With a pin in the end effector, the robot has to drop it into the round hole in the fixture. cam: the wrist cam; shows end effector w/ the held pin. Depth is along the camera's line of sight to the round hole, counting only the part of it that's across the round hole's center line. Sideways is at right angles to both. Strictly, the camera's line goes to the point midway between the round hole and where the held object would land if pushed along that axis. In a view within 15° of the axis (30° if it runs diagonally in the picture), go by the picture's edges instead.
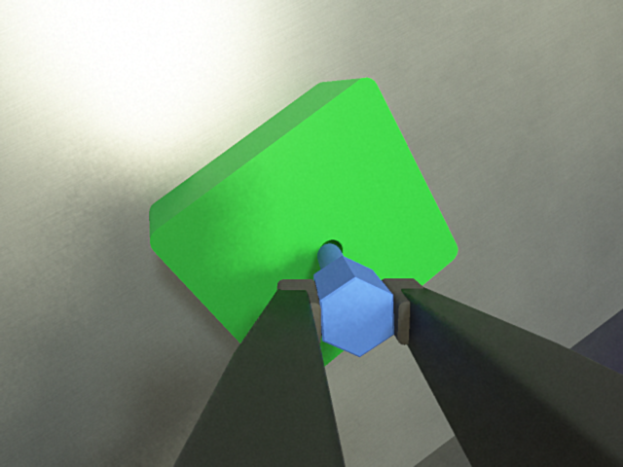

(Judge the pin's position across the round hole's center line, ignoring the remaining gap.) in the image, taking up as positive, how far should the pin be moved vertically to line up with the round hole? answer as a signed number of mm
+2 mm
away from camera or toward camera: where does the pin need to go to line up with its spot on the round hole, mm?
away from camera, 2 mm
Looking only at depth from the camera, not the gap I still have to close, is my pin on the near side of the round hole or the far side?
It's on the near side.
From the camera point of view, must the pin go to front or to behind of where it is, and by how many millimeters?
To behind, 2 mm
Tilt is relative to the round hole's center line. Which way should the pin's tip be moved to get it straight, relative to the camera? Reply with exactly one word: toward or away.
toward
